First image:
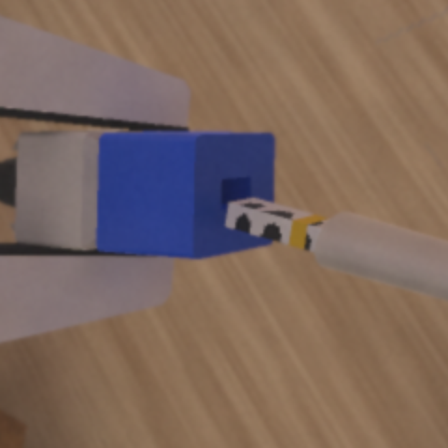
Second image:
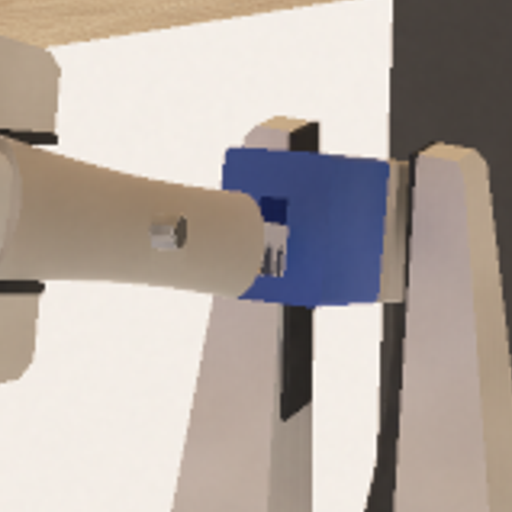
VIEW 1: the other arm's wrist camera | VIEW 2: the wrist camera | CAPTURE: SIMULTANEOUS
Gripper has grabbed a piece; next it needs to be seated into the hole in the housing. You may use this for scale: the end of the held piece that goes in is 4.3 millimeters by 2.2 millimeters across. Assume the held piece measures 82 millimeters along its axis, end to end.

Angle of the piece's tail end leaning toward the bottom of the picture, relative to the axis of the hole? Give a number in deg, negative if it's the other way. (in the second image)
-3
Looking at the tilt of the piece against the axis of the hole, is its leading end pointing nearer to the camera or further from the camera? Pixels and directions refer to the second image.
further
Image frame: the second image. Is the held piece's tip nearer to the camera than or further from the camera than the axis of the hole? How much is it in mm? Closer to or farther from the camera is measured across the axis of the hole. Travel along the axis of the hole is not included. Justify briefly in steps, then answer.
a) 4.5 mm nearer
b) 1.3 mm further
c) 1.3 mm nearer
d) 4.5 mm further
The second image: leading end at (274, 250), hole at (271, 225)
The first image: leading end at (238, 211), hole at (236, 192)
Let g be the gap along the axis, d the offset away from the second image's camera, and s the offset downward in the second image
s ≈ 2.2 mm
In the second image it looks -0.3 mm out along the axis: 0.49 g + 0.87 d - 0.01 s = -0.3
In the first image it looks 0.3 mm out along the axis: 0.82 g - 0.1 d - 0.56 s = 0.3
Solving: g = 1.7 mm, d = -1.3 mm
Answer: c
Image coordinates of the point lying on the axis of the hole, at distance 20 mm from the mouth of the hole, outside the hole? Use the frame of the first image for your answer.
(426, 202)
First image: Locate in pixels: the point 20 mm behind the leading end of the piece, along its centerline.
(436, 267)
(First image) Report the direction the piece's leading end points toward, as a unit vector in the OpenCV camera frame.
[-0.89, -0.17, 0.42]
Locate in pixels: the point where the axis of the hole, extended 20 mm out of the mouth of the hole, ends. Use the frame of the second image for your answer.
(146, 222)
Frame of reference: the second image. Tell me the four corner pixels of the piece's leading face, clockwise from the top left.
(264, 225), (288, 226), (284, 276), (259, 275)
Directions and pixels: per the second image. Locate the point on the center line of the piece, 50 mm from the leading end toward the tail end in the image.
(25, 213)
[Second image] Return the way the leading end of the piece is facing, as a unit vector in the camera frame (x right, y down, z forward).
[0.22, 0.25, 0.94]
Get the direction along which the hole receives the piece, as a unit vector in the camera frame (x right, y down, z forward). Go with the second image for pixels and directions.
[0.41, 0.19, 0.89]
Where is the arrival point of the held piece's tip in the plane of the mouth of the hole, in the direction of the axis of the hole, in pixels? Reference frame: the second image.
(284, 250)
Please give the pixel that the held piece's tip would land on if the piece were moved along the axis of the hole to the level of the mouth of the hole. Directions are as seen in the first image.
(223, 210)
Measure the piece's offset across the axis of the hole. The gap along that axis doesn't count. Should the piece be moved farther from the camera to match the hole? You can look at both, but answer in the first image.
Yes
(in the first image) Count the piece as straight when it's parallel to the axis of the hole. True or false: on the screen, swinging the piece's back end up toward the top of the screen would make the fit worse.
False
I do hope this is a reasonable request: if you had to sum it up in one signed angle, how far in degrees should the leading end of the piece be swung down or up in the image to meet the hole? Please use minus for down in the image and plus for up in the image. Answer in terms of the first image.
-11°
